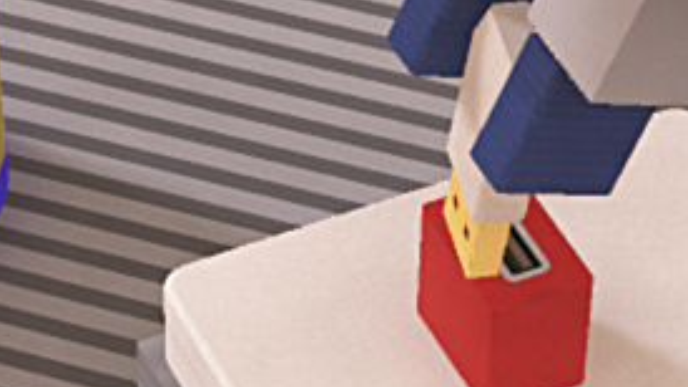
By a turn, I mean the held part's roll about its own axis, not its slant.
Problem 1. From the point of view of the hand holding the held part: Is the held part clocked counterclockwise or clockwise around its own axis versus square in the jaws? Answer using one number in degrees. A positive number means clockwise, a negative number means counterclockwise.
11

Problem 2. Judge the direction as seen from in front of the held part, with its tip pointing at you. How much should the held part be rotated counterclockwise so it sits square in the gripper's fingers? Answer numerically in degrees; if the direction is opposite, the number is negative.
-11

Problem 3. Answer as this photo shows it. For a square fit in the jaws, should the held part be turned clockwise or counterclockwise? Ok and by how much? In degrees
counterclockwise, 11 deg
